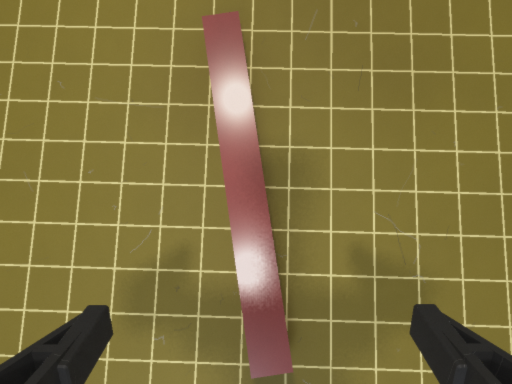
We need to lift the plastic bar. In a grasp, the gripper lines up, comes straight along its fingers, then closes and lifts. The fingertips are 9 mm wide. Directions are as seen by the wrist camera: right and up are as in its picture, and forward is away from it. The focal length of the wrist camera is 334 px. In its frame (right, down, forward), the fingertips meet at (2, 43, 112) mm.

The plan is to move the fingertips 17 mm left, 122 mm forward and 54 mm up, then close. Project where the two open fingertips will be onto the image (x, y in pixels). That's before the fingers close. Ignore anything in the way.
(162, 176) and (304, 175)

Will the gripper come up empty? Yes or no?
No

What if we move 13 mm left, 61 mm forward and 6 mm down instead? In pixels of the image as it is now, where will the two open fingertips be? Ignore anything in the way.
(137, 285) and (330, 284)

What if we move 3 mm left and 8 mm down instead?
(102, 343) and (401, 342)
